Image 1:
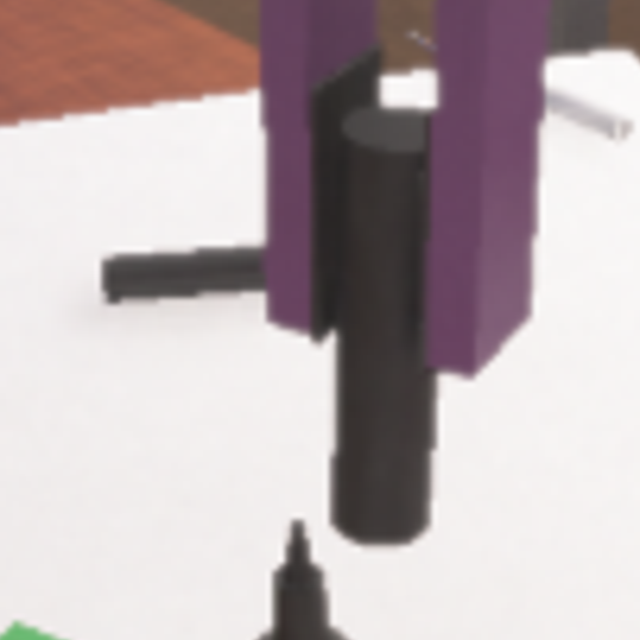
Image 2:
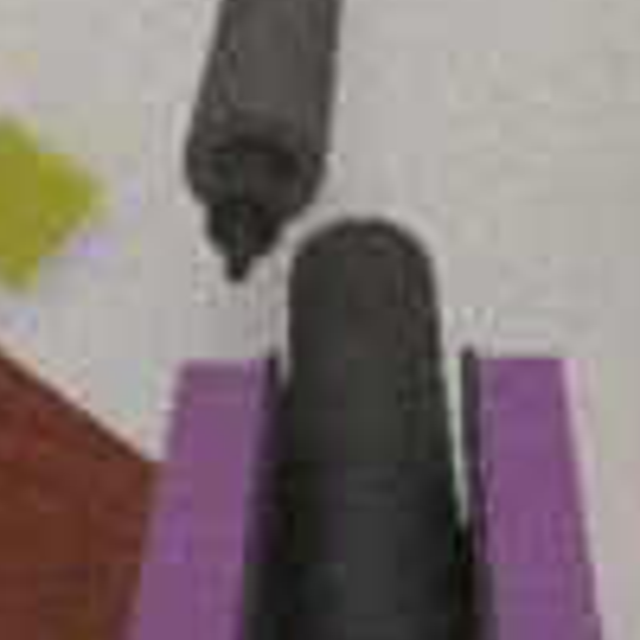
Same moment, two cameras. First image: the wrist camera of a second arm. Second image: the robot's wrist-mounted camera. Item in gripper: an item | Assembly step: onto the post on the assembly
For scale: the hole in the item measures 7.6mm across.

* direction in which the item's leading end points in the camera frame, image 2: [-0.06, -0.49, 0.87]
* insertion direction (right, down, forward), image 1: [-0.05, 0.80, 0.59]
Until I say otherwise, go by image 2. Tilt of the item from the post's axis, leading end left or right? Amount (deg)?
left, 2.6°
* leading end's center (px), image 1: (380, 520)
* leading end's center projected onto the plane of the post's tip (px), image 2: (363, 259)
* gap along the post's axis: 0.29 cm
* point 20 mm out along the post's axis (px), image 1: (292, 362)
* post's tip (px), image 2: (236, 271)
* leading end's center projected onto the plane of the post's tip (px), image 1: (380, 543)
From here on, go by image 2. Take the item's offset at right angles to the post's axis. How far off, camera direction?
2.3 mm too close to the camera.
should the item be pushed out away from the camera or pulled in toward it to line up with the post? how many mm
pushed out away from the camera, 2.3 mm
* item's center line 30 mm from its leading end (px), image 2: (372, 537)
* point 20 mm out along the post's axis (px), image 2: (209, 425)
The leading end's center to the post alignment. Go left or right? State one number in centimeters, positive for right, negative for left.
-0.93
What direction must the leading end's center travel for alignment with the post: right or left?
left
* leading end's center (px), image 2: (362, 279)
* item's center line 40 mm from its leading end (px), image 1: (396, 175)
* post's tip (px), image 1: (297, 524)
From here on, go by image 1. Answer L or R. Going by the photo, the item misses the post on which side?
R
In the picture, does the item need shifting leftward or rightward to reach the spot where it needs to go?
It needs shifting leftward.
